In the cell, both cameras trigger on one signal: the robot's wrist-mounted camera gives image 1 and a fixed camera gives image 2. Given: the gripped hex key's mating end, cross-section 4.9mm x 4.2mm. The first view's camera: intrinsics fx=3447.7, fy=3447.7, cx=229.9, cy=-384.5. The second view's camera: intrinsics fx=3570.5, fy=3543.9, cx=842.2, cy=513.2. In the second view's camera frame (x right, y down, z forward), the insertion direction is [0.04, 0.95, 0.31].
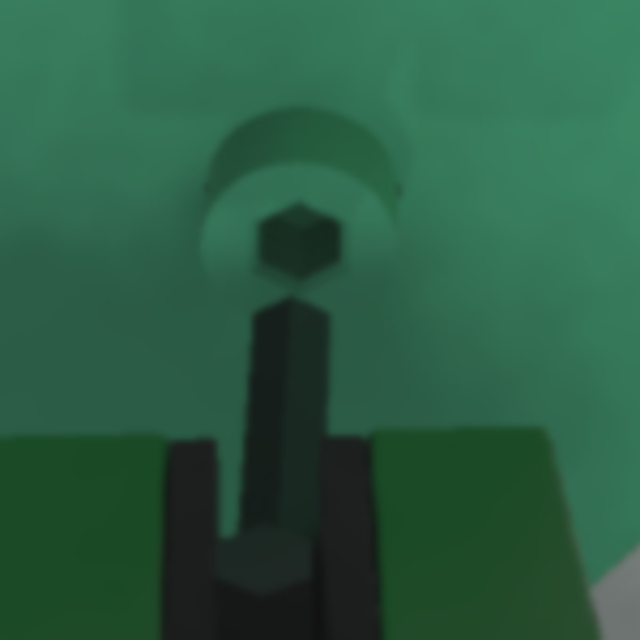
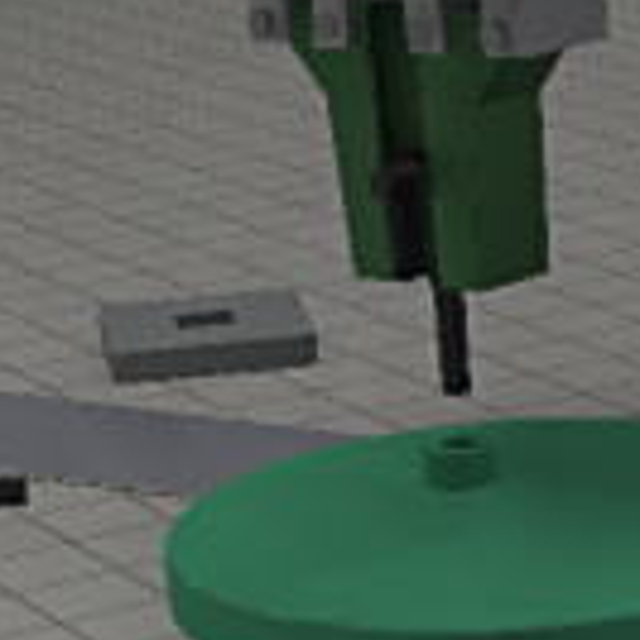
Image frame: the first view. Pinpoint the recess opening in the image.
(299, 247)
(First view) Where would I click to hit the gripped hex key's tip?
(292, 329)
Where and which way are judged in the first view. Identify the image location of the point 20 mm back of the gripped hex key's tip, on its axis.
(279, 566)
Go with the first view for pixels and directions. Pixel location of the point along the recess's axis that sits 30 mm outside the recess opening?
(284, 595)
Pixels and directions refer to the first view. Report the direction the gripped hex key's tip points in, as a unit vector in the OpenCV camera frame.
[0.05, -0.39, 0.92]
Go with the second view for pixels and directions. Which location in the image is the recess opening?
(459, 443)
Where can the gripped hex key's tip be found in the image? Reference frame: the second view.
(456, 393)
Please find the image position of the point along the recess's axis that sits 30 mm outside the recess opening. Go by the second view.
(444, 251)
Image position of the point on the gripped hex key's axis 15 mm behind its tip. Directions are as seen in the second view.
(449, 297)
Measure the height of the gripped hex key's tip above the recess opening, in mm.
7.9 mm
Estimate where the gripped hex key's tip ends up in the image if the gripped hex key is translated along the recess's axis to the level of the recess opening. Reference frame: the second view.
(459, 443)
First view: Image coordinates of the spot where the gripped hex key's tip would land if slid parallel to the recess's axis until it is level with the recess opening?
(296, 246)
